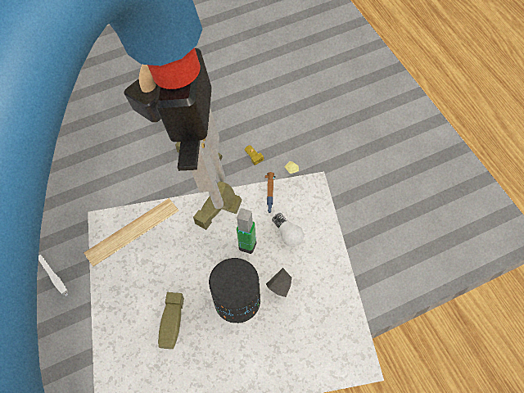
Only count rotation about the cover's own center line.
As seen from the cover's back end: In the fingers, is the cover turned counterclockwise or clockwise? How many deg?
clockwise, 22°
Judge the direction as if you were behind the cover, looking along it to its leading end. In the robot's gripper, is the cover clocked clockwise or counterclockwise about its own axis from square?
clockwise
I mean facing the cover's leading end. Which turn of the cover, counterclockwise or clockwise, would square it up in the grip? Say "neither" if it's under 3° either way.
clockwise
